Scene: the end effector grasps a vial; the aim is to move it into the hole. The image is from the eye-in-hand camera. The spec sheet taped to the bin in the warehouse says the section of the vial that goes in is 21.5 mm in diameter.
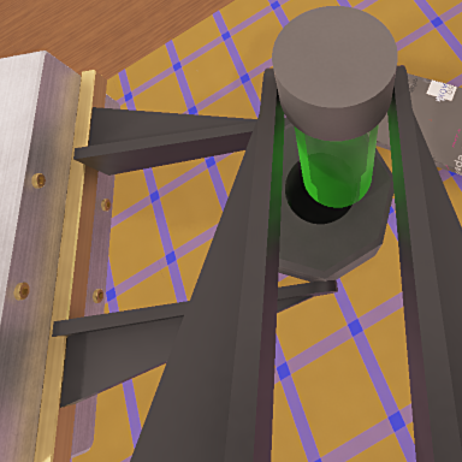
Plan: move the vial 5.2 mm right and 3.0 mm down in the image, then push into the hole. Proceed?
No. That move goes the wrong way. Tilt the vial's tail end 7° down in the image, pivoting on its tip. Move the vial 5.2 mm left and 3.0 mm down in the image. Then guide it straight in.
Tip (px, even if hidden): (337, 174)
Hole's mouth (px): (320, 187)
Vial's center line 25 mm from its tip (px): (336, 139)
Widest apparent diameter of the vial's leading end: 62 px
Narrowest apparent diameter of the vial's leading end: 58 px
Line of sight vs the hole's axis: 14°
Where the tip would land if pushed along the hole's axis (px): (337, 178)
